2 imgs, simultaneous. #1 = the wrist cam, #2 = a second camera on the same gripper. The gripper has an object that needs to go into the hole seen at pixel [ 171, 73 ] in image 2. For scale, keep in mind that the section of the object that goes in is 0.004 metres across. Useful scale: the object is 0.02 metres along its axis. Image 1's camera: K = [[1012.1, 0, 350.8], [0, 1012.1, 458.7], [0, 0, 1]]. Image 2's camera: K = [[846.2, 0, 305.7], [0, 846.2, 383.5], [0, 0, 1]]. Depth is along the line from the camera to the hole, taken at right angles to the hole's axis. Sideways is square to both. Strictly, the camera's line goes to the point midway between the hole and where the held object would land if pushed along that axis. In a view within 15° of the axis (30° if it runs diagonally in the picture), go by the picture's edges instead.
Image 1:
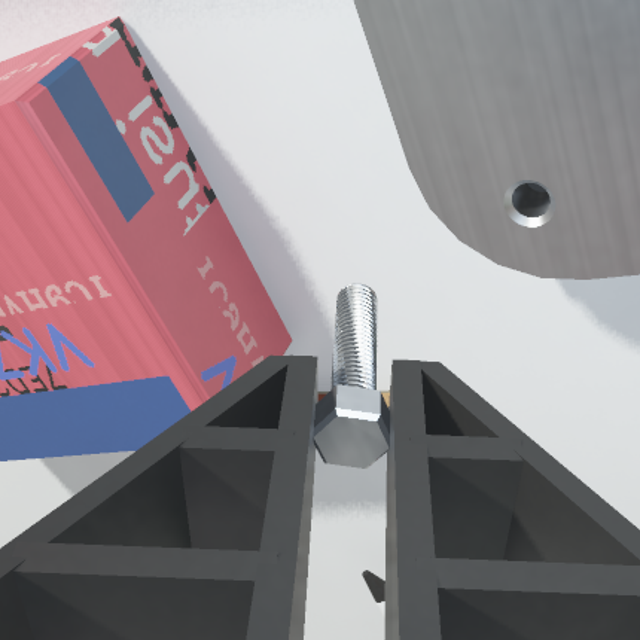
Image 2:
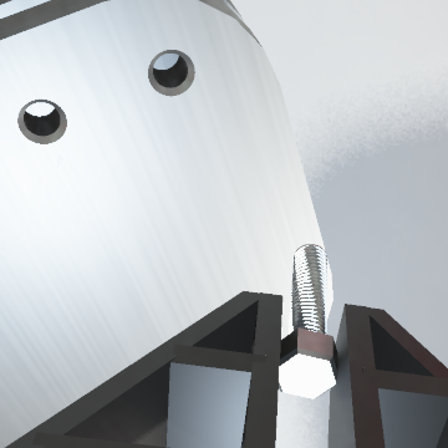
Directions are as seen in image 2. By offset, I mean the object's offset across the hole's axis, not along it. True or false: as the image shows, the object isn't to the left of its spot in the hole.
True
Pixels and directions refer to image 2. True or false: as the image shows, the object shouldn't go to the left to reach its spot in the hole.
False
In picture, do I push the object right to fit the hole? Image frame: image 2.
No
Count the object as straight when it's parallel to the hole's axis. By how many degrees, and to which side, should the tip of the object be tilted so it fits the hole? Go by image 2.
18° to the left
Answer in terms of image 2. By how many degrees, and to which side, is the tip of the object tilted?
18° to the right
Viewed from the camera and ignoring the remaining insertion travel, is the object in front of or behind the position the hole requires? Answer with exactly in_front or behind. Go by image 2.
behind
